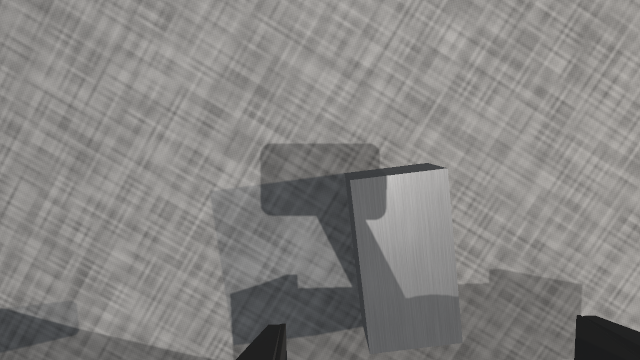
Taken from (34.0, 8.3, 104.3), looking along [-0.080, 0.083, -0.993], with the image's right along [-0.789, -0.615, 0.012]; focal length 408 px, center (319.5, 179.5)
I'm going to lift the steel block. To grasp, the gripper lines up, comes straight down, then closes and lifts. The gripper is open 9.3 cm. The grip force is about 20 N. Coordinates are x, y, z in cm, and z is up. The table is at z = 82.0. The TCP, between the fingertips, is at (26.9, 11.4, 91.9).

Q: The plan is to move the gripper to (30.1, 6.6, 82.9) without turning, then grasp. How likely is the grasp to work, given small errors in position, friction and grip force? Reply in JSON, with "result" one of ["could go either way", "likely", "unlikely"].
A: {"result": "unlikely"}

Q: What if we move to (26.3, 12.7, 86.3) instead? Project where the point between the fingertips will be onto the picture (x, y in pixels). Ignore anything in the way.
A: (388, 310)

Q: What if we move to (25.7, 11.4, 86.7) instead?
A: (419, 300)

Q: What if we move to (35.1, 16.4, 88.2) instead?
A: (172, 273)
